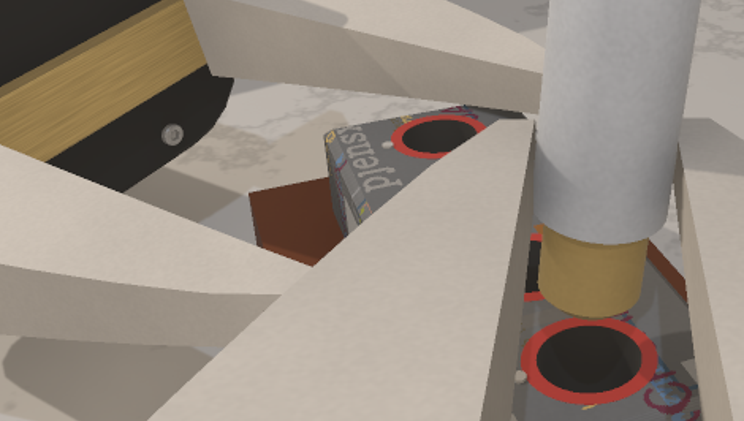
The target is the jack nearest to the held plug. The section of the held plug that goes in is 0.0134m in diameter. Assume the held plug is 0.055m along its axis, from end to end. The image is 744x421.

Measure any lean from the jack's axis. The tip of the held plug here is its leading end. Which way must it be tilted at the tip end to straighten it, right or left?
right
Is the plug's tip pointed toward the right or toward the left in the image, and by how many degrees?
Toward the left, 7°
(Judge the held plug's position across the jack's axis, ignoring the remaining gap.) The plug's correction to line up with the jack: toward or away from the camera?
Toward
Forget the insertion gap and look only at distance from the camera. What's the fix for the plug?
Move it toward the camera.
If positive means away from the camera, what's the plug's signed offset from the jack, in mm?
+3.3 mm
